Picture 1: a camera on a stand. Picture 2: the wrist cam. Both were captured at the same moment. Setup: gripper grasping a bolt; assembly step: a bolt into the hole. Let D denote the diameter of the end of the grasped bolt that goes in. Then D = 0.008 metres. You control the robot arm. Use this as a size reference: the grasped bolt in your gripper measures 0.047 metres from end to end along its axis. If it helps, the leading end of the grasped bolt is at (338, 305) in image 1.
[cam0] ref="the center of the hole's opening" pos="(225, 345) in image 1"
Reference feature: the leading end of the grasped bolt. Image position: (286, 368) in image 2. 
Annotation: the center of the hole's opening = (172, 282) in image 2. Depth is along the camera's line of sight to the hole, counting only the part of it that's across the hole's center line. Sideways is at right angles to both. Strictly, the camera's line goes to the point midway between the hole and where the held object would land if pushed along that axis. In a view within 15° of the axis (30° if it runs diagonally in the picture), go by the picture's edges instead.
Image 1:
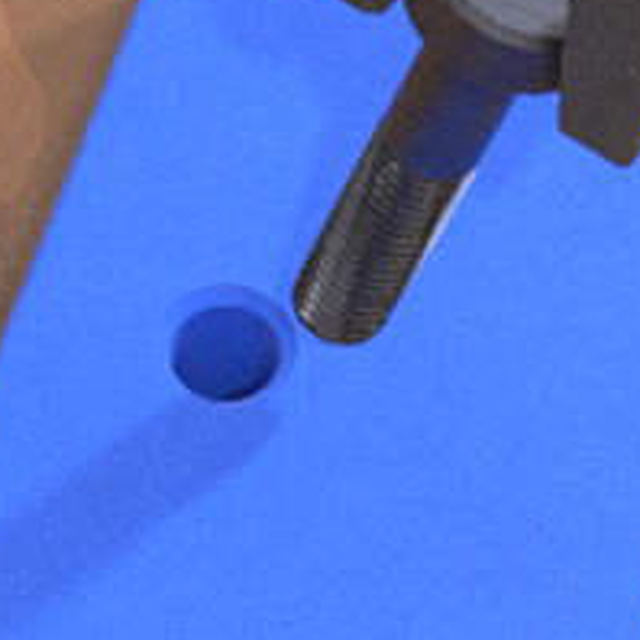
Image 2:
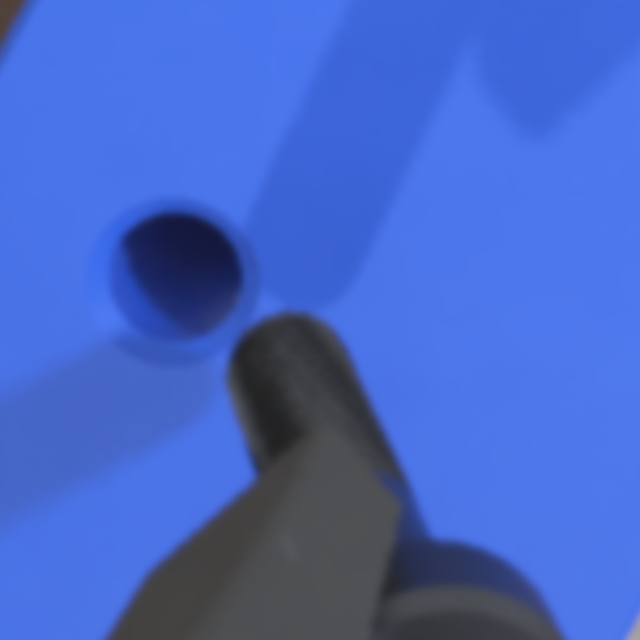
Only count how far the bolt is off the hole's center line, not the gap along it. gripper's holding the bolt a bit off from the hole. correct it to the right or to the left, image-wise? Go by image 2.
to the left

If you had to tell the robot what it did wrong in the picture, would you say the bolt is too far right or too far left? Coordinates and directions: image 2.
I'd say it's too far right.

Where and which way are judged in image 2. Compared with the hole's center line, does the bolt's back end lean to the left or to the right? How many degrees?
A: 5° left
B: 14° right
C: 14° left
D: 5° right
B

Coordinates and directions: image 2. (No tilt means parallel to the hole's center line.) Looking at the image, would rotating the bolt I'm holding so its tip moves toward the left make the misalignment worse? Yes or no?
Yes

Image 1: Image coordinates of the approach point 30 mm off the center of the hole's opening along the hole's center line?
(226, 137)

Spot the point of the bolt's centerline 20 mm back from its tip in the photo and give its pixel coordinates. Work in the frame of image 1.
(415, 166)

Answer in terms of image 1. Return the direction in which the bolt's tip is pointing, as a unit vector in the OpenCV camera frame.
[-0.28, 0.52, 0.81]

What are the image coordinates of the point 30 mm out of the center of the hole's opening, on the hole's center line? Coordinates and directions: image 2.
(90, 459)

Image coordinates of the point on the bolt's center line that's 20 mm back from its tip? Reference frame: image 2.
(339, 503)

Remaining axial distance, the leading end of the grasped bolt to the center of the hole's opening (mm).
8 mm

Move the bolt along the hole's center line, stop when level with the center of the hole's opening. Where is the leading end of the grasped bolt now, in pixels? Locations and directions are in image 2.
(300, 324)

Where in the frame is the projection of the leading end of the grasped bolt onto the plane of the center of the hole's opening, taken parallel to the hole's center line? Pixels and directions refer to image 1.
(335, 358)

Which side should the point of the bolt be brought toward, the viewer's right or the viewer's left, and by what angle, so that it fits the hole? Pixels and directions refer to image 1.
The viewer's right, 15°
